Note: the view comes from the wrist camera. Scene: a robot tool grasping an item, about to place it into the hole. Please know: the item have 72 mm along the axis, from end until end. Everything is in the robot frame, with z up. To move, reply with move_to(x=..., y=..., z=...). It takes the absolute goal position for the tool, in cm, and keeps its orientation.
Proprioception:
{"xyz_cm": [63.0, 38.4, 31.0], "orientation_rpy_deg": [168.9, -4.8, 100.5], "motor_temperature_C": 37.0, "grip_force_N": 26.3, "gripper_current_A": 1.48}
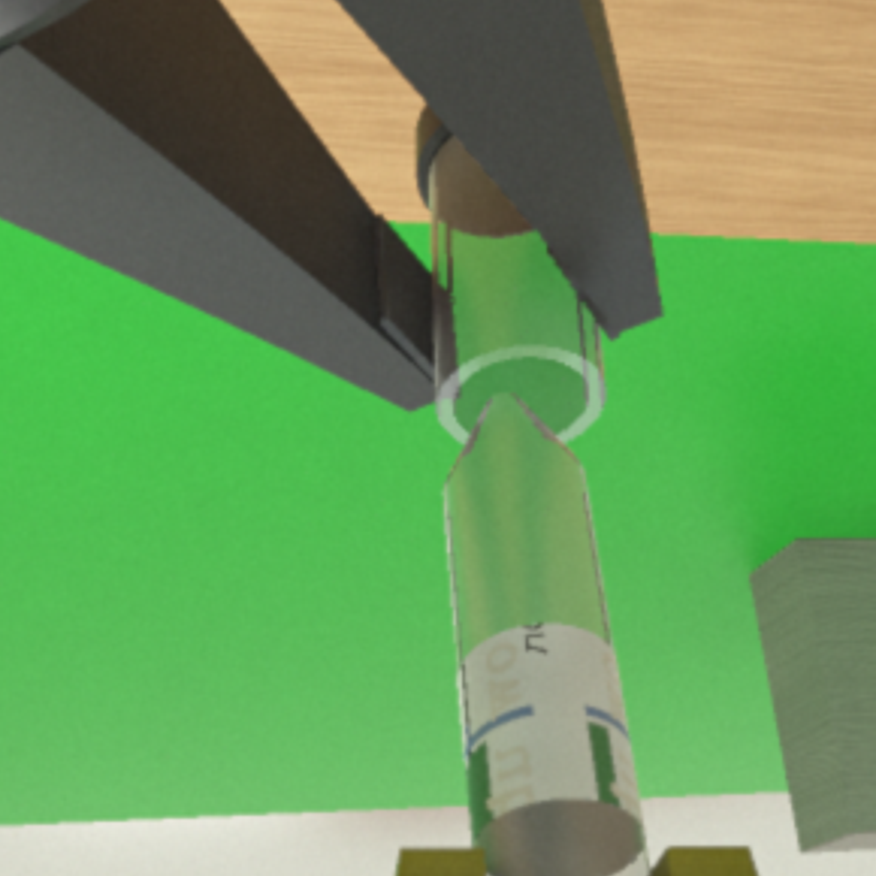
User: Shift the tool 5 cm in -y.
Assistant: move_to(x=63.0, y=33.4, z=31.0)
